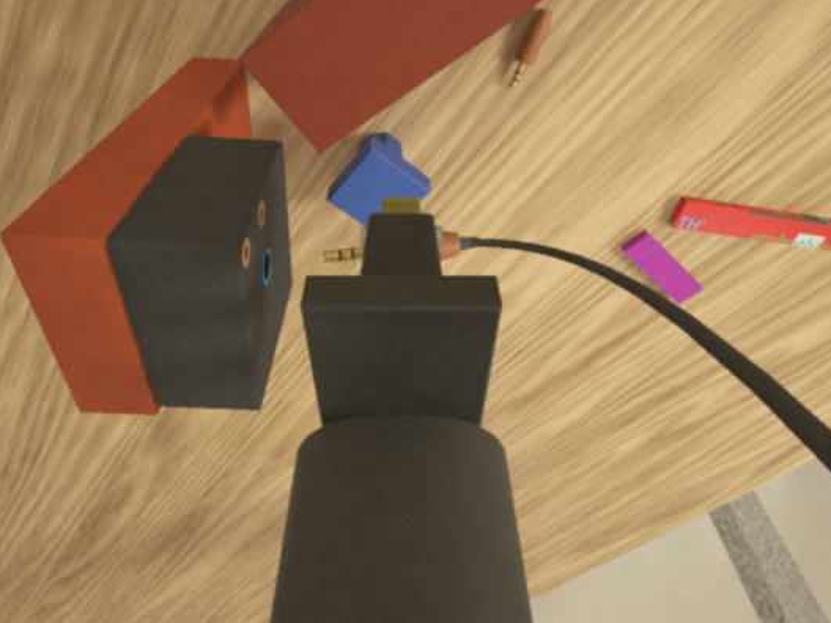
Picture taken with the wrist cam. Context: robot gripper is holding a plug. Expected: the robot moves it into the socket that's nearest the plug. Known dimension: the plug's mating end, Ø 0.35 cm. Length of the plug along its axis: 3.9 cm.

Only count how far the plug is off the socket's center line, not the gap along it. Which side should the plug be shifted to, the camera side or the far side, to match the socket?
The far side, 3 mm.
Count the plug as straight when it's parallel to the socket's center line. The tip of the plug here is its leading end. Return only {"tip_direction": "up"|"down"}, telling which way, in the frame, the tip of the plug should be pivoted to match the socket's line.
{"tip_direction": "up"}
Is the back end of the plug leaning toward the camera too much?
No
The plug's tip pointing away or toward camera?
toward
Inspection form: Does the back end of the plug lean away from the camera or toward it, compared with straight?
The back end leans 4° away from the camera.
